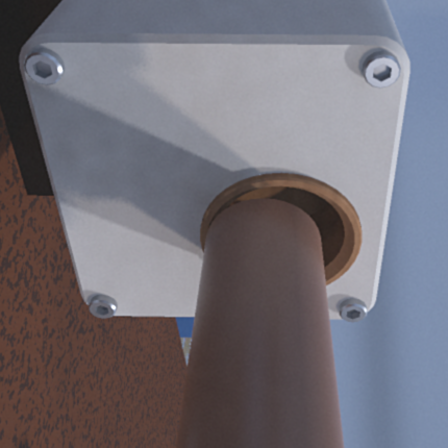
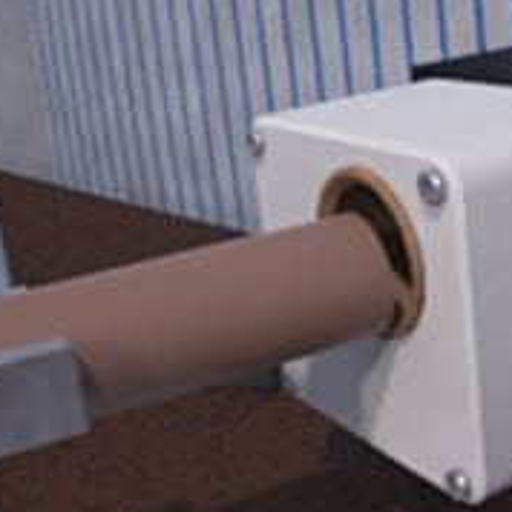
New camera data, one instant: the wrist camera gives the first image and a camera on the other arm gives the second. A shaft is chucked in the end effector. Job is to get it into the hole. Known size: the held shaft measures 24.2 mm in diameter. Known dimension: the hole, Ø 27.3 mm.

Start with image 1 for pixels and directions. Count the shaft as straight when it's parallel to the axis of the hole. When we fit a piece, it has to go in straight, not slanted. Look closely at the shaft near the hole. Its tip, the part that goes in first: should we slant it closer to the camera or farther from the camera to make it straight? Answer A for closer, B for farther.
A

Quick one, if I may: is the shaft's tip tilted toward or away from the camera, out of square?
Away

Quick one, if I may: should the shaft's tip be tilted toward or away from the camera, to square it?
Toward

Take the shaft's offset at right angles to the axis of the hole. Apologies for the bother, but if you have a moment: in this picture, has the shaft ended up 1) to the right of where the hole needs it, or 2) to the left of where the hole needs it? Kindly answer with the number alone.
2

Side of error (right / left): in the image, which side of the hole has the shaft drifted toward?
Left

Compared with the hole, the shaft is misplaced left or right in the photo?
Left
